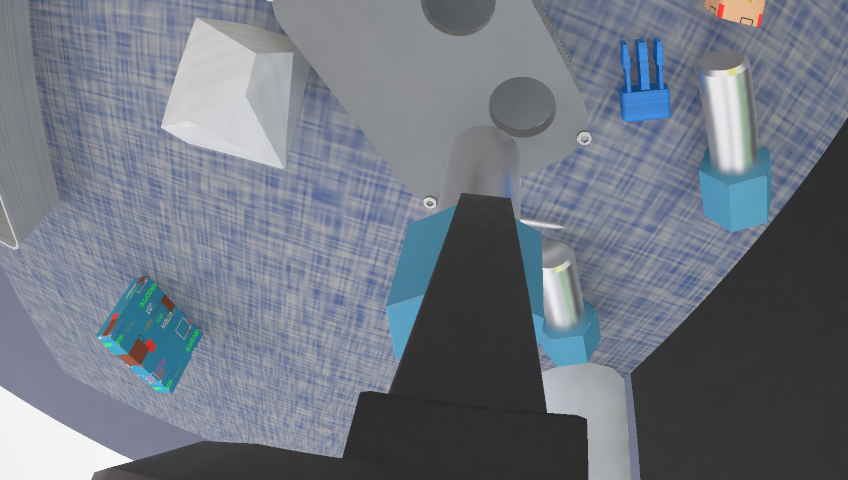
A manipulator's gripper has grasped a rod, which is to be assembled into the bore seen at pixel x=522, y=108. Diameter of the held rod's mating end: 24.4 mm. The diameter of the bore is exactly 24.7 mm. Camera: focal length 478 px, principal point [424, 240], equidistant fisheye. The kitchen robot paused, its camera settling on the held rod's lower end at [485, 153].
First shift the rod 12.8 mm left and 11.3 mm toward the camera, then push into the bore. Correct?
No. That move goes the wrong way. Shift the rod 12.8 mm right and 11.3 mm toward the camera. Then push it straight in.
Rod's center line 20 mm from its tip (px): [481, 186]
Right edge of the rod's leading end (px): [514, 155]
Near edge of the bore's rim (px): [523, 76]
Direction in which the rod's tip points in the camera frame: [0.16, -0.66, 0.73]
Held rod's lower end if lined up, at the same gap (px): [523, 126]
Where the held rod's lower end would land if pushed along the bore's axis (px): [487, 133]
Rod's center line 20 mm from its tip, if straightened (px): [481, 186]
